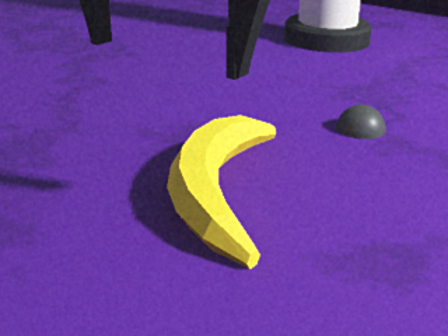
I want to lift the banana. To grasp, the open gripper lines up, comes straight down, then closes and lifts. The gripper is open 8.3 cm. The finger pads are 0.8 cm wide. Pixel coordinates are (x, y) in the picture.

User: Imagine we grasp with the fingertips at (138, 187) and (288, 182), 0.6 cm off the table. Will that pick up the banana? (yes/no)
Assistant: yes
